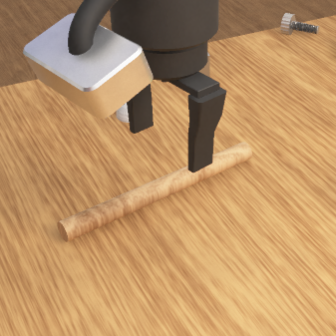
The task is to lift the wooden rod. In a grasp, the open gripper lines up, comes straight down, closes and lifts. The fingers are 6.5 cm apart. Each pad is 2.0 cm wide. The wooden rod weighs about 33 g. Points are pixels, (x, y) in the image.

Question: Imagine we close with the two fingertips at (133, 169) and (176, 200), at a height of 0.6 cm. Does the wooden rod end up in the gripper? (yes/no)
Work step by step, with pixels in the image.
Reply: Way in: clear.
The fingers overlap it by 1.3 cm from their tips.
Width at the pads: 1.8 cm
Once gripped, the pads press on it head-on.
Weight: about 33 g
Center of mass: (162, 187), 0.0 cm horizontally from the middle of where it's gripped
The pads can hold that.
Answer: yes
